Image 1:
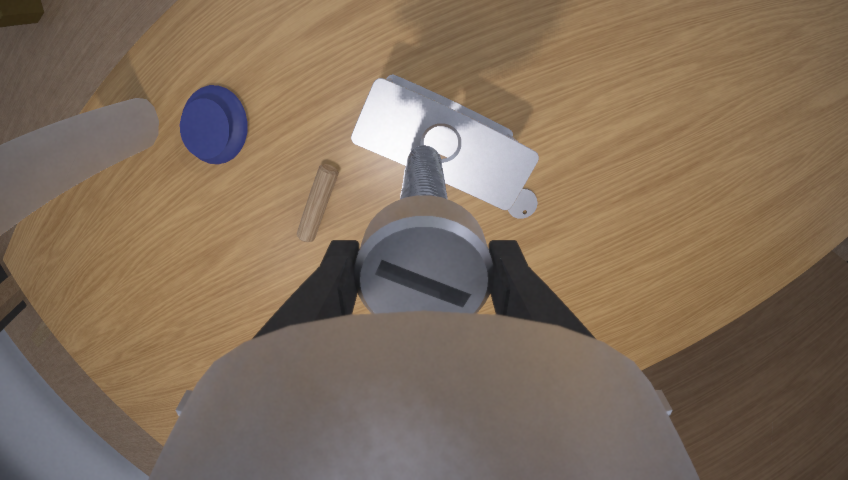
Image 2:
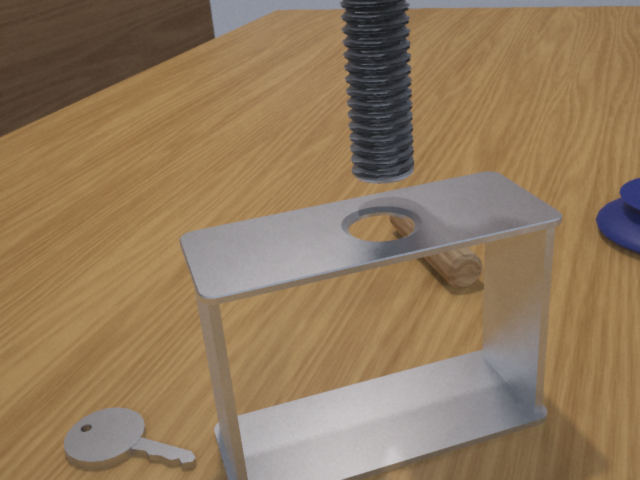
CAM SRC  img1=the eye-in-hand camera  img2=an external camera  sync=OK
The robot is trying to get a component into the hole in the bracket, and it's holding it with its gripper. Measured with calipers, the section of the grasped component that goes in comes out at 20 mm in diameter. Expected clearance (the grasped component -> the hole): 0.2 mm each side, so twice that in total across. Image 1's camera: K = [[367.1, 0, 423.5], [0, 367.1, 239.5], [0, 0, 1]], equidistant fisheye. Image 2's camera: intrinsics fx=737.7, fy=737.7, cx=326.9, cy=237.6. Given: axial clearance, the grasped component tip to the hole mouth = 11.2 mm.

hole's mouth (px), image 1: (441, 143)
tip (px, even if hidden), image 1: (423, 161)
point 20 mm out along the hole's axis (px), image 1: (442, 151)
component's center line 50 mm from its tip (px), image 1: (423, 190)
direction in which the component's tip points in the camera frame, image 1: [0.00, -0.46, 0.89]
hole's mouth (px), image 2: (381, 223)
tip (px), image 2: (383, 172)
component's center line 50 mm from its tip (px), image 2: (374, 6)
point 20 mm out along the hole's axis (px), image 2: (378, 161)
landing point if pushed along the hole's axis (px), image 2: (384, 205)
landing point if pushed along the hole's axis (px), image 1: (424, 156)

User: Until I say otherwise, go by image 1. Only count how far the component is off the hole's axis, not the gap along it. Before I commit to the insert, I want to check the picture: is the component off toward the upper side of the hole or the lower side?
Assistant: It's off toward the lower side in the picture.

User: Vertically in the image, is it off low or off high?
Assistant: Low
